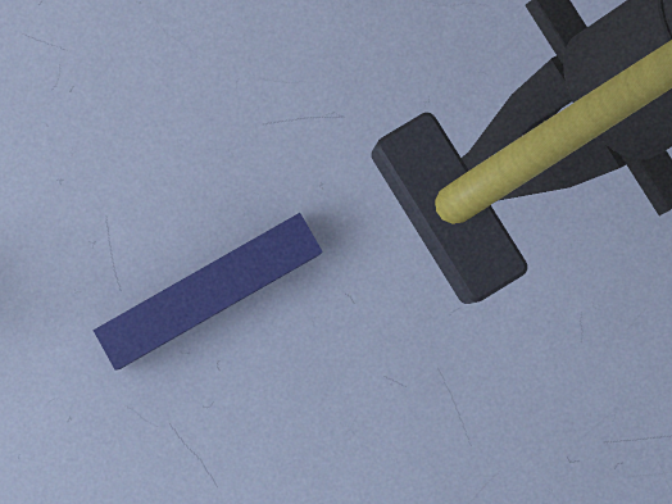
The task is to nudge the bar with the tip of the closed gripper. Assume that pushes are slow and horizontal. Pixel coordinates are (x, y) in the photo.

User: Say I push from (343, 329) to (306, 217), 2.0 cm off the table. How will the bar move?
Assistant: It slides, and turns counterclockwise by about 20° (seen from above).
